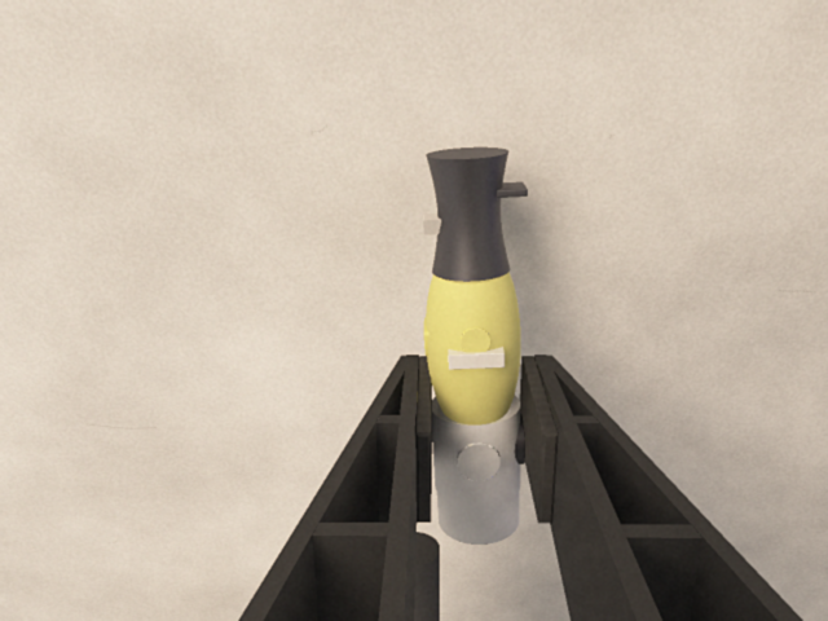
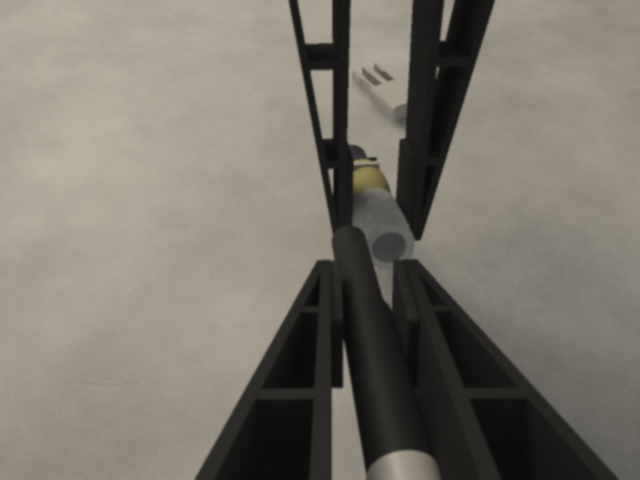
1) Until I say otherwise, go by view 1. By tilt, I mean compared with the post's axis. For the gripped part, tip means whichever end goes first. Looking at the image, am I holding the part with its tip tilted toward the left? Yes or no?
No
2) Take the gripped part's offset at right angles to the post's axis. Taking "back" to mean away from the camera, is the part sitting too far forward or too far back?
too far back
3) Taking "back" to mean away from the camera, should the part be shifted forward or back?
forward
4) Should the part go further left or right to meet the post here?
left
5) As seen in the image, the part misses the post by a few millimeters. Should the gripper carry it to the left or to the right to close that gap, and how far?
To the left, 12.7 mm
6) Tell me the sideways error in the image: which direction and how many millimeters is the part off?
Right, 12.7 mm
